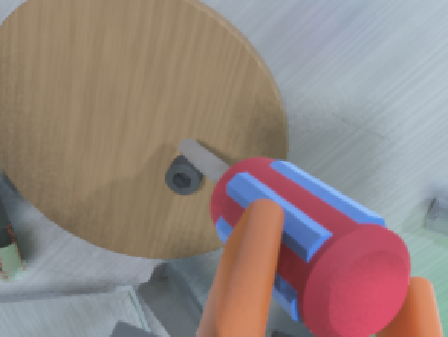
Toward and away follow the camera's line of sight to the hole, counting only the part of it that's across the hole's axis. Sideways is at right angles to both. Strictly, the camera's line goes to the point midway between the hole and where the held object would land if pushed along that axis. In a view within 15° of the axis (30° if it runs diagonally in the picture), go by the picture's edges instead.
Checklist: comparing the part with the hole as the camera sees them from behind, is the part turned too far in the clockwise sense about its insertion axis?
Yes
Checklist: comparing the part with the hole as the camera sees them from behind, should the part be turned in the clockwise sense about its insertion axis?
No
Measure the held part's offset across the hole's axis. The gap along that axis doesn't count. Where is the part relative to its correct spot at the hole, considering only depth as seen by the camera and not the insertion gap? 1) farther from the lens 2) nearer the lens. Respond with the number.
2
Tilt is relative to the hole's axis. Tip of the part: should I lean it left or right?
Right.
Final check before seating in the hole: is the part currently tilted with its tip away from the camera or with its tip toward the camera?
It is tilted with its tip 26° away from the camera.
